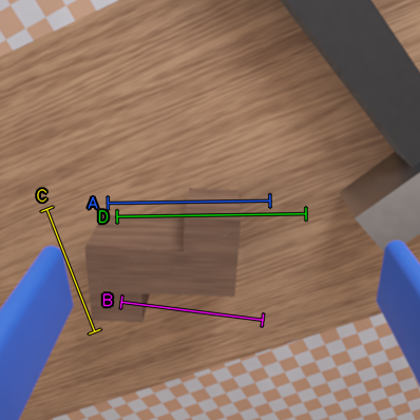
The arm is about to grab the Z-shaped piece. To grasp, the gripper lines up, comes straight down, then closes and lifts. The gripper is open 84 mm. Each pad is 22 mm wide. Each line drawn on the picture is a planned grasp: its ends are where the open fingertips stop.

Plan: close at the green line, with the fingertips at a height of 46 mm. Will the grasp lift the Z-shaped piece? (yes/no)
no
